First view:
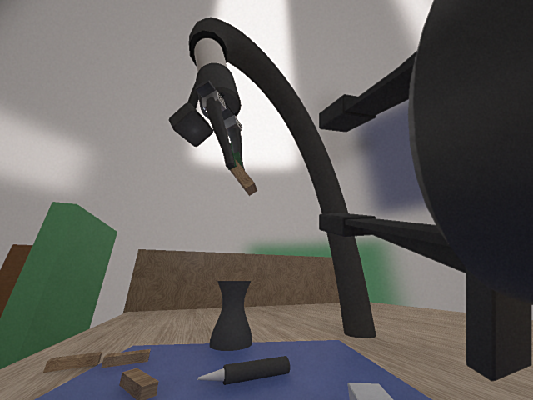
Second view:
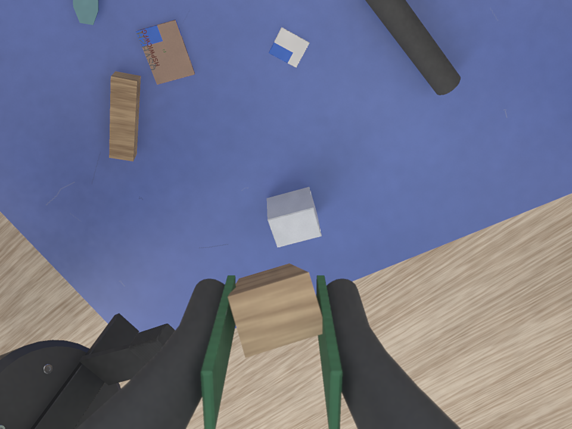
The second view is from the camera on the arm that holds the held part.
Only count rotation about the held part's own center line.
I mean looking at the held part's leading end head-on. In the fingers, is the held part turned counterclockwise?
No
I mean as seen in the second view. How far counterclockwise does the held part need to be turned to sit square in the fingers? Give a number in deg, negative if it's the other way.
-16
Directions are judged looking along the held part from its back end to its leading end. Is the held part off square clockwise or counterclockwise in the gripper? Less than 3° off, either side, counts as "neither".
Counterclockwise
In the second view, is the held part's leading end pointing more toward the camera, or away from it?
Away
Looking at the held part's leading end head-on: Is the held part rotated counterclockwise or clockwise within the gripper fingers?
Clockwise
